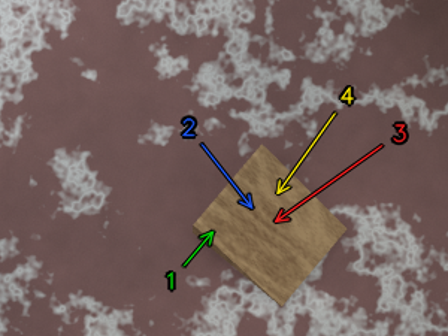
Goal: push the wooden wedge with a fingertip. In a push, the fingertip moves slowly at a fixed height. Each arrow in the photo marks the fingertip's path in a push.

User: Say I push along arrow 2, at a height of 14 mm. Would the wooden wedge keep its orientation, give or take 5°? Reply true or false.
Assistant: true
